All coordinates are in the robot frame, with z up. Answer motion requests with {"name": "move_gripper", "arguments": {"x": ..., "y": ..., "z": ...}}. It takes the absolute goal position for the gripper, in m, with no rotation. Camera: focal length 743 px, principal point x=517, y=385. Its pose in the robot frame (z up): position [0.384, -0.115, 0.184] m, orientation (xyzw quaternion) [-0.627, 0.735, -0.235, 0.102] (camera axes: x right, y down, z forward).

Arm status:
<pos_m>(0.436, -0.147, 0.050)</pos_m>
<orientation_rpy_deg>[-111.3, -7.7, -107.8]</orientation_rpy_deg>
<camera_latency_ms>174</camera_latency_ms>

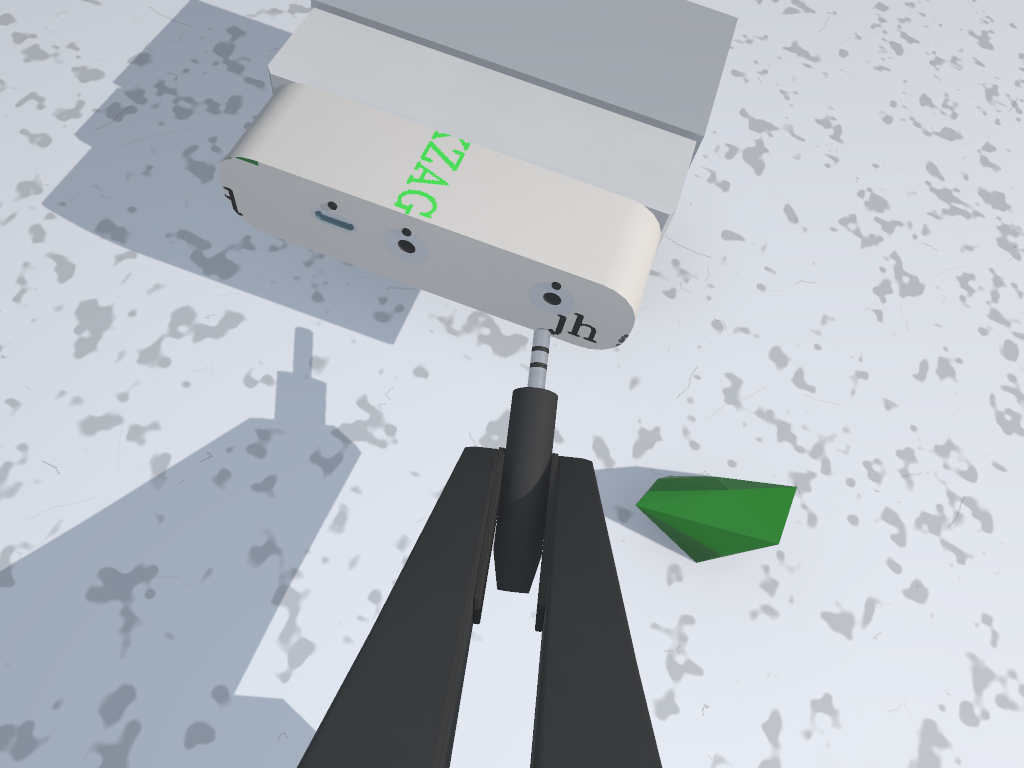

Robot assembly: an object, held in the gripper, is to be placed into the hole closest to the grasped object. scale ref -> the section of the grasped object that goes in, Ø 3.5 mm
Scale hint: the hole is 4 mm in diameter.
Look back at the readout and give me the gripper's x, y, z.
(0.436, -0.147, 0.050)
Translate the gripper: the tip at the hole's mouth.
{"name": "move_gripper", "arguments": {"x": 0.442, "y": -0.150, "z": 0.052}}
